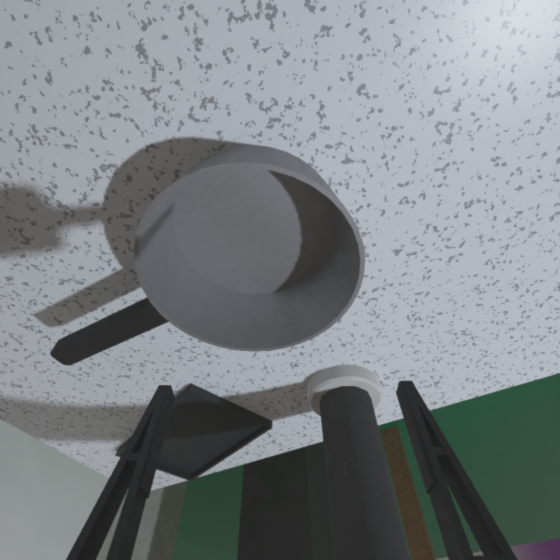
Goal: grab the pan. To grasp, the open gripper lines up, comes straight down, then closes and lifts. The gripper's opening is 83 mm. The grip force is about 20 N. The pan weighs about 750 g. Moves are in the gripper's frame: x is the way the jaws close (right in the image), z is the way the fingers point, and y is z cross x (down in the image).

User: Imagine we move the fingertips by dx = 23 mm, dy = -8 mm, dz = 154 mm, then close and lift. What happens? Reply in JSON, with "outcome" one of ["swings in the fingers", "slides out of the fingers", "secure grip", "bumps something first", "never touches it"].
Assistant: {"outcome": "swings in the fingers"}

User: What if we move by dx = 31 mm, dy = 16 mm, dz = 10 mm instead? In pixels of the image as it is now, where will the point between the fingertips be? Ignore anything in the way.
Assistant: (359, 390)

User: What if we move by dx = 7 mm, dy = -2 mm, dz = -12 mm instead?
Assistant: (304, 415)

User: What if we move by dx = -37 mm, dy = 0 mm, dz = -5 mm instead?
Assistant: (182, 402)

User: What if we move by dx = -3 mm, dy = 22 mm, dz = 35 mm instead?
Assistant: (278, 354)
